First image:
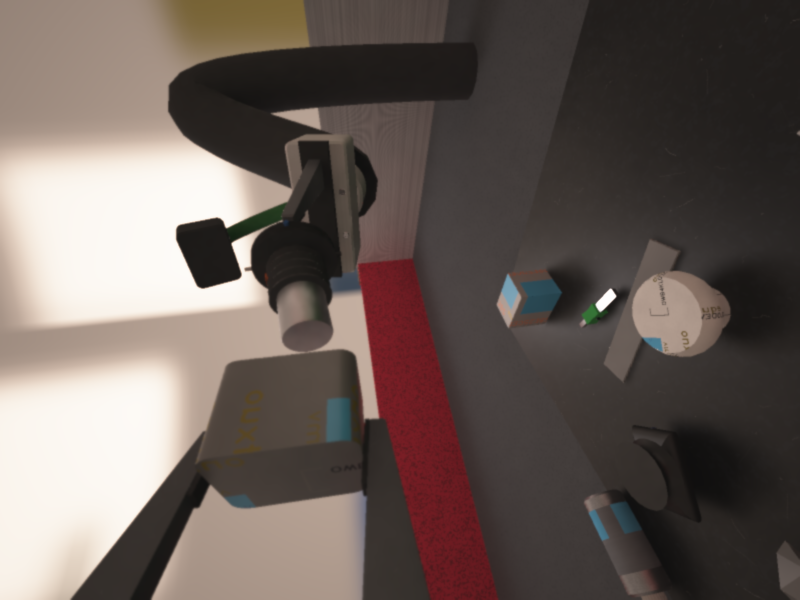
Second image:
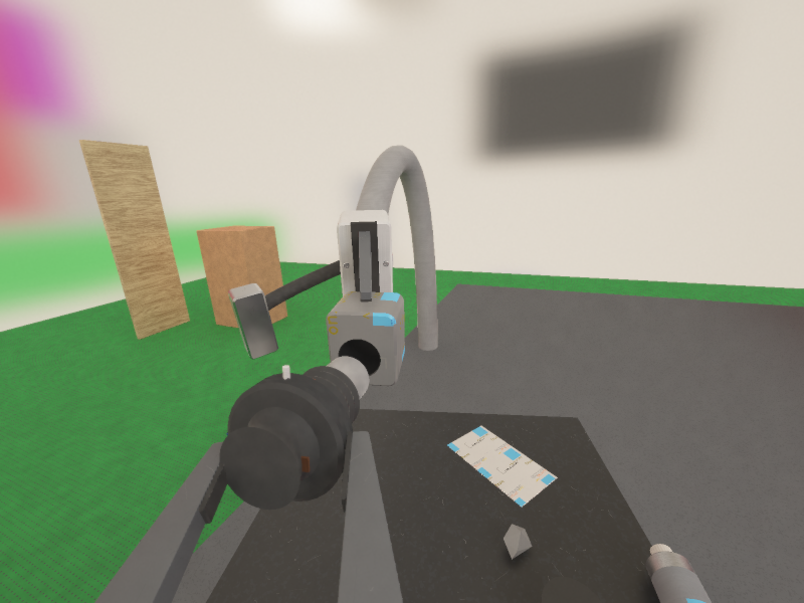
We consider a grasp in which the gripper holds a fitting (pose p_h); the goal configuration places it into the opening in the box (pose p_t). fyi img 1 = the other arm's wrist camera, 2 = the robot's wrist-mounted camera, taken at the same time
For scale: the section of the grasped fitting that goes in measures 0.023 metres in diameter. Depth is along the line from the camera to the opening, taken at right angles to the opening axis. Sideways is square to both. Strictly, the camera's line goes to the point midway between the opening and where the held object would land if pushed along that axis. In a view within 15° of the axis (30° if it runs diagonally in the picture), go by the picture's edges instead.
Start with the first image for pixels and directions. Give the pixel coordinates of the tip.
[308, 336]
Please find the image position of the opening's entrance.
[312, 380]
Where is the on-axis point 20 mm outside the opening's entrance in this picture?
[314, 342]
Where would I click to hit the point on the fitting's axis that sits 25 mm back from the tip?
[301, 297]
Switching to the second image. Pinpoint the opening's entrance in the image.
[359, 358]
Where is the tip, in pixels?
[348, 377]
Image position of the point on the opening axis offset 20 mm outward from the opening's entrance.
[349, 378]
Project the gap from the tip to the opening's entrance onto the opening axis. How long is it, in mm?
24 mm
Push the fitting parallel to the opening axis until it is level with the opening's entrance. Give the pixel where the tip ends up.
[360, 353]
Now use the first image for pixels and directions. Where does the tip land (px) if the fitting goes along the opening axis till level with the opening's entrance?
[304, 382]
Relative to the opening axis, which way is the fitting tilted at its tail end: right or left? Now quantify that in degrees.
11° left
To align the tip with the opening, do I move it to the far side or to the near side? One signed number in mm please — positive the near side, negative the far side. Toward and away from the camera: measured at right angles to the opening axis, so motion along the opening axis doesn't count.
1
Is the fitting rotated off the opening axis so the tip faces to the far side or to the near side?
far side
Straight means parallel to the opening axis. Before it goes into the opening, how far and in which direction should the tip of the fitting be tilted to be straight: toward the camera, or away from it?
3° toward the camera
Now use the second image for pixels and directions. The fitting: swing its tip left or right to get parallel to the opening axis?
left
